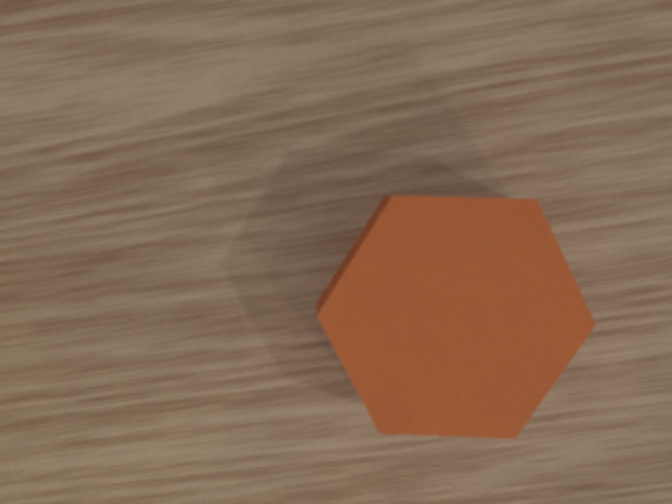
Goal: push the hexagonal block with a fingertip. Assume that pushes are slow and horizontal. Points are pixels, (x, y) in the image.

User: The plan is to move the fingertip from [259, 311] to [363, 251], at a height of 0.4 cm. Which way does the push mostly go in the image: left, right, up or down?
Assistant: right

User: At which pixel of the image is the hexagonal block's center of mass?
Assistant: [447, 313]

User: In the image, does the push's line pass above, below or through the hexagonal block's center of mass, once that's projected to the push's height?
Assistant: Above it

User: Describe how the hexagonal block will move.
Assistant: It slides, and turns clockwise by about 25° (seen from above).
